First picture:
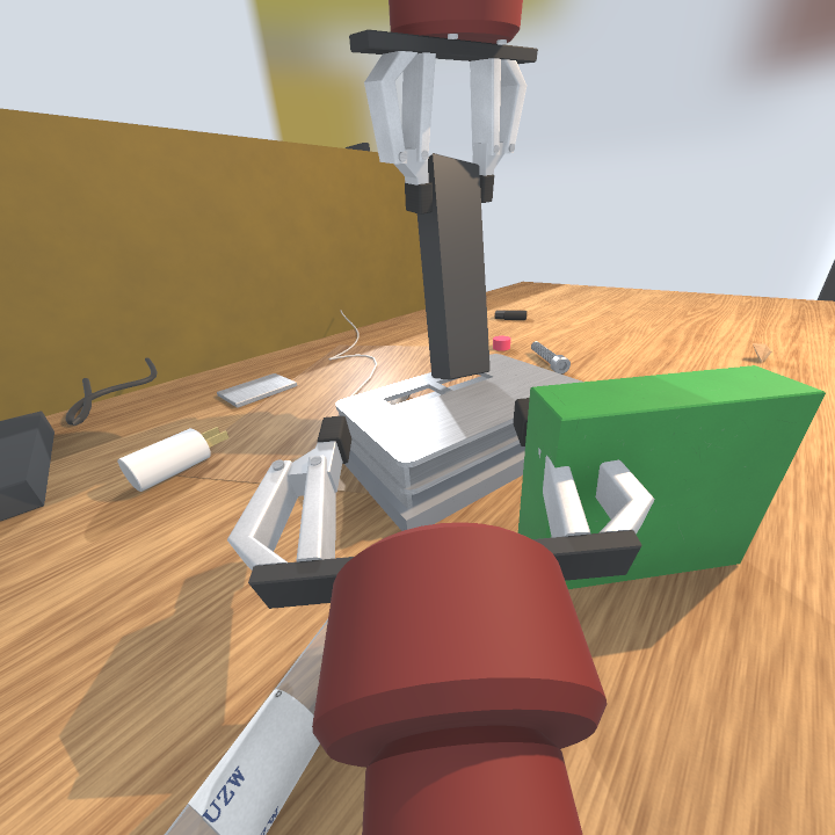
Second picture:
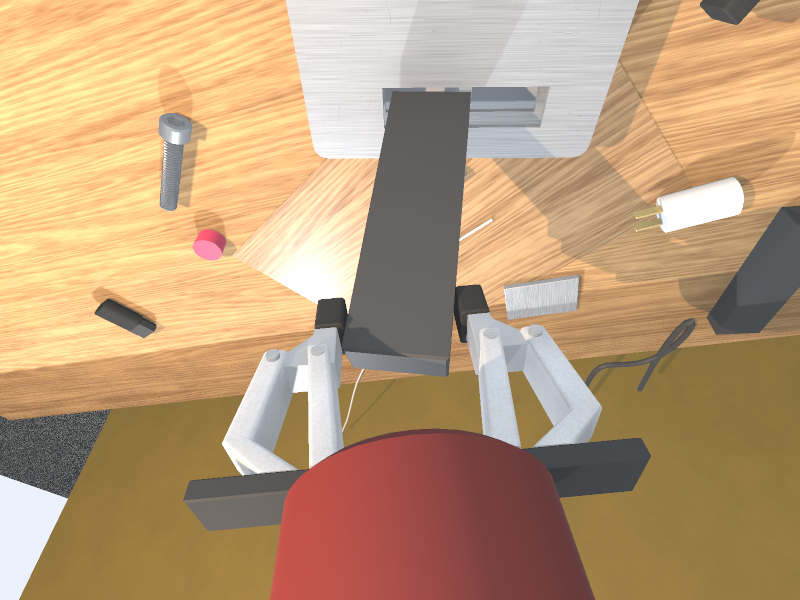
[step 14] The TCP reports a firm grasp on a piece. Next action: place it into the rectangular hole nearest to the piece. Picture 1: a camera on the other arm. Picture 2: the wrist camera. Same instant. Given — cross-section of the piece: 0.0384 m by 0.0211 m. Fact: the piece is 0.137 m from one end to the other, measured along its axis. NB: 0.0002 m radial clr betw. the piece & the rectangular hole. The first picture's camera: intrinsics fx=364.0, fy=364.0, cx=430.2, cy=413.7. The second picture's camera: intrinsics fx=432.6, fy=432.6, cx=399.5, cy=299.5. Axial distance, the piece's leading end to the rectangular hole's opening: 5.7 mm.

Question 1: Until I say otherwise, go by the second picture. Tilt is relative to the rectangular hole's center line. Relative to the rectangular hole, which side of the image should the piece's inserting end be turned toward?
Left

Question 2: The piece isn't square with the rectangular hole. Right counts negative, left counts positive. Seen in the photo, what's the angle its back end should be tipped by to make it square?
-7°

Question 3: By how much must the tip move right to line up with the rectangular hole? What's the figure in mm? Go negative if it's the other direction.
-6.1

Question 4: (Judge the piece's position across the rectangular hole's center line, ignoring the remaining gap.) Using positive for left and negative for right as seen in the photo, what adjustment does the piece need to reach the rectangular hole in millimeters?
+6.1 mm

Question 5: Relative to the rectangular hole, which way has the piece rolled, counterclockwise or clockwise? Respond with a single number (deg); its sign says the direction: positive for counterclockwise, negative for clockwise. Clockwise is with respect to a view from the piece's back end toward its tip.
3

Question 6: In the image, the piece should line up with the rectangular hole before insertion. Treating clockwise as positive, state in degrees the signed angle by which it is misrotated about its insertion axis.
-3°

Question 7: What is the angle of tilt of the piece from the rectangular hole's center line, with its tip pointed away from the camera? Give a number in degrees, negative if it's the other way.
-13

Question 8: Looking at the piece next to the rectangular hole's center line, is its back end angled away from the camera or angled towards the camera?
Away

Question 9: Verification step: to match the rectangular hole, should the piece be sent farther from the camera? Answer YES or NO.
YES

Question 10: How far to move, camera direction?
2.5 mm away from the camera.
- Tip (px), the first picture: (461, 375)
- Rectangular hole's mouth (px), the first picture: (465, 379)
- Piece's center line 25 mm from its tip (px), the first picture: (458, 340)
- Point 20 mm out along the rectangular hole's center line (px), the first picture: (465, 353)
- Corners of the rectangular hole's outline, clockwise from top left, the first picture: (435, 381), (475, 369), (494, 376), (453, 390)
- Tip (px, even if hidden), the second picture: (431, 108)
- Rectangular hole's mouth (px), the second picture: (420, 108)
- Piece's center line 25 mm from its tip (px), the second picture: (427, 144)
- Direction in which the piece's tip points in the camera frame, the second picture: [0.13, -0.89, 0.44]
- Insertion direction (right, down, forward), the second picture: [0.03, -0.77, 0.64]
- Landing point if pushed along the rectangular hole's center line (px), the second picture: (431, 103)
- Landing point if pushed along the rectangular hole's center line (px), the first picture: (461, 382)

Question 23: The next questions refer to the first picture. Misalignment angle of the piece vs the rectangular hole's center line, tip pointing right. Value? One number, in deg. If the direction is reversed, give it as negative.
4

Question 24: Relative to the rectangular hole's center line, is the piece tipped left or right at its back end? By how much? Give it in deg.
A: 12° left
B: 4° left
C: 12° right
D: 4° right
B

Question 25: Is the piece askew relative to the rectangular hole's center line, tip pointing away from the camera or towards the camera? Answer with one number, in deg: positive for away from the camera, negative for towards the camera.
-14

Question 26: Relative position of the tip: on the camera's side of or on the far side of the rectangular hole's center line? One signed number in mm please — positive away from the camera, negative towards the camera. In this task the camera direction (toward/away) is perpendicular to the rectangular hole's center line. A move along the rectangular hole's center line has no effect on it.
-6.0

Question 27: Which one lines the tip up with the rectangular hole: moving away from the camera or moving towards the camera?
Away
